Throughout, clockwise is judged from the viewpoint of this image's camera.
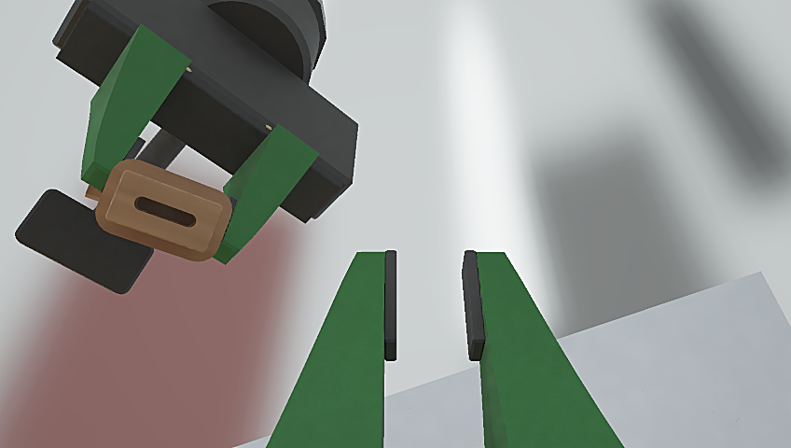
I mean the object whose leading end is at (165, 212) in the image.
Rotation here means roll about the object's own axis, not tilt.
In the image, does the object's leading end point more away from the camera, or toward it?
toward

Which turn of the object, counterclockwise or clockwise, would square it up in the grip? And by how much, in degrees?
clockwise, 12.0°

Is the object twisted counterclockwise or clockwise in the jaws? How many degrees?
counterclockwise, 12.0°
